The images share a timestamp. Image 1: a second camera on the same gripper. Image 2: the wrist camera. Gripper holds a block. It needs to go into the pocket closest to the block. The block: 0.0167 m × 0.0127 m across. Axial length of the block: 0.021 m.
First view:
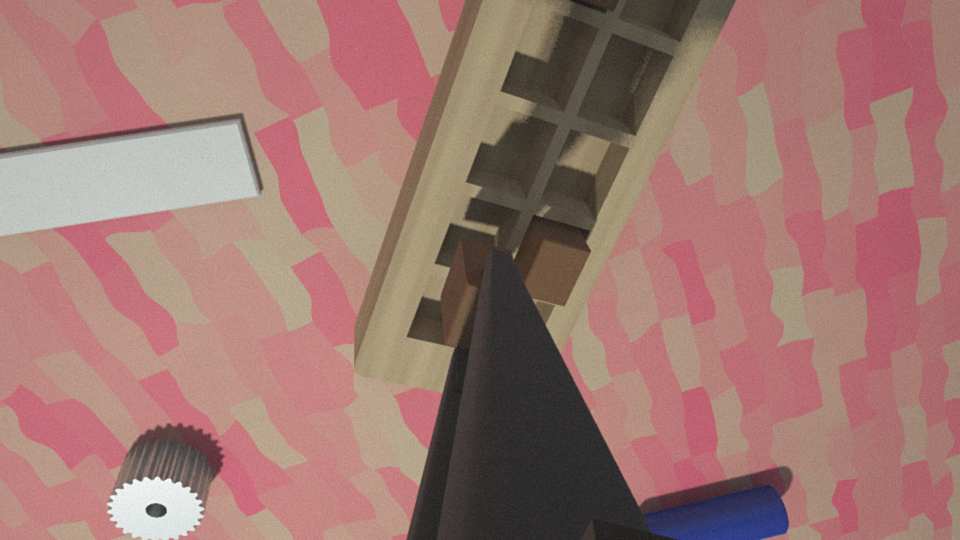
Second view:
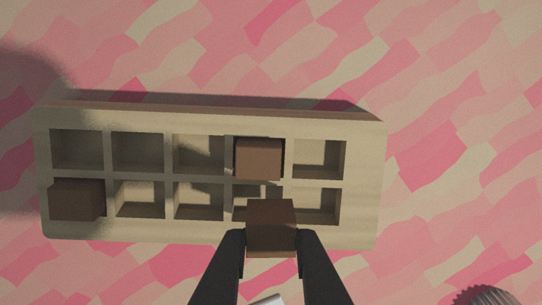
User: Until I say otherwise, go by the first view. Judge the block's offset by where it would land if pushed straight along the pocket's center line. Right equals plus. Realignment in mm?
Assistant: 2.9 mm

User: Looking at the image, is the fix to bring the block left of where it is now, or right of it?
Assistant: The fix is to bring it right.

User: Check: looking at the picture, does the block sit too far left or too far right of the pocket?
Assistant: Too far left

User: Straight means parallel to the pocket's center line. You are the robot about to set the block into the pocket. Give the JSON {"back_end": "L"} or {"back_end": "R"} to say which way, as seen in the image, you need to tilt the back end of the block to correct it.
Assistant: {"back_end": "R"}

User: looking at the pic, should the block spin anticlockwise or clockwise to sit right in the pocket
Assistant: clockwise

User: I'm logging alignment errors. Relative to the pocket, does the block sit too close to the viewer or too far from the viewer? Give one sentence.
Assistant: It sits too far from the viewer.
